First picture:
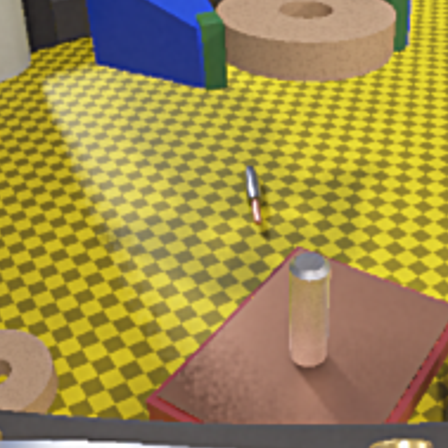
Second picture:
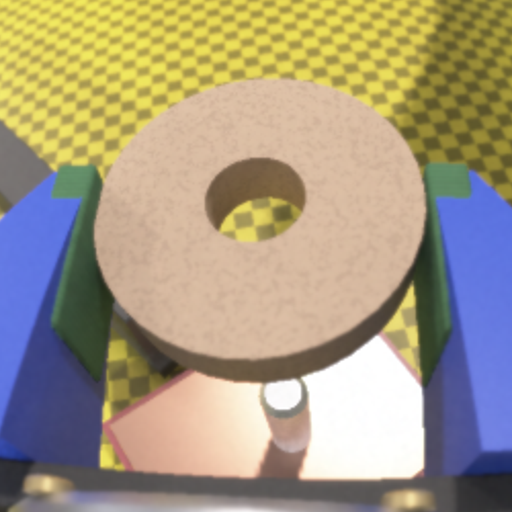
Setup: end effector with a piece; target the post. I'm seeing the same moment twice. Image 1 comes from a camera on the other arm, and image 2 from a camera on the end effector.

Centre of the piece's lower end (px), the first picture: [305, 46]
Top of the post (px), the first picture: [309, 262]
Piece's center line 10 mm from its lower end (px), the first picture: [306, 12]
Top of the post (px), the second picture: [283, 392]
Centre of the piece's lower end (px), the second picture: [264, 236]
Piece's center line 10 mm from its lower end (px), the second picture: [255, 201]
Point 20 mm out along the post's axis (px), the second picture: [277, 367]
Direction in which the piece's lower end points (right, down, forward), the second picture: [0.06, 0.49, 0.87]
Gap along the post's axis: 79.3 mm
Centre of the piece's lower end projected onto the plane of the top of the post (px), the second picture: [291, 391]
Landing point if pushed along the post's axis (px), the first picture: [304, 264]

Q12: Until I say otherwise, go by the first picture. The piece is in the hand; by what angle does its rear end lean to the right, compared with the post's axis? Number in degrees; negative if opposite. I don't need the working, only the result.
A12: 1

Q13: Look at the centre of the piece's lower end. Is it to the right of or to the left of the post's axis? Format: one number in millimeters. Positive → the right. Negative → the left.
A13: -1.9

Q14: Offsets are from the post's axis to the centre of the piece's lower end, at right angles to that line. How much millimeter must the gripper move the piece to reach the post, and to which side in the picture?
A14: 1.9 mm to the right

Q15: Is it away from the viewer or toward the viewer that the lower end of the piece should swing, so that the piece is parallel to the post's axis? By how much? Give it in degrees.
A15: 2 degrees away

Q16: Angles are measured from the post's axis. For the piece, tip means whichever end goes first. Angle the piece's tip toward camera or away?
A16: away

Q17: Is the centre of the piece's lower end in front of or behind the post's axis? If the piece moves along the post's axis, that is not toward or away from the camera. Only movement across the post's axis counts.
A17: In front
